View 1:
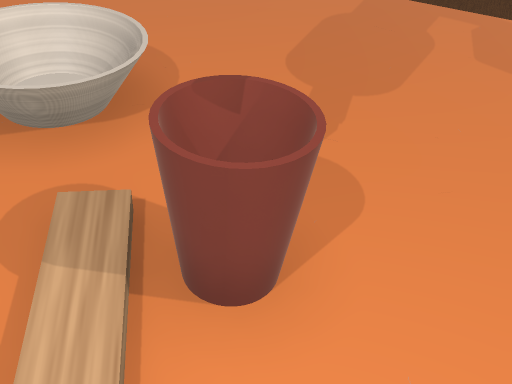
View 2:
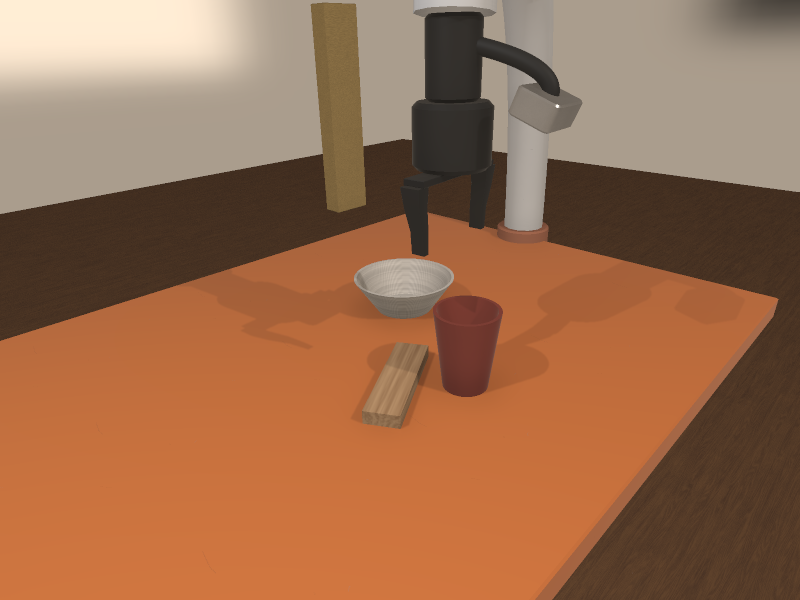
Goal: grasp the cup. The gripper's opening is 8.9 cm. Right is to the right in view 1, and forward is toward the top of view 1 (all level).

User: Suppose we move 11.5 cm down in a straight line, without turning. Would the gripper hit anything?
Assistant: No.
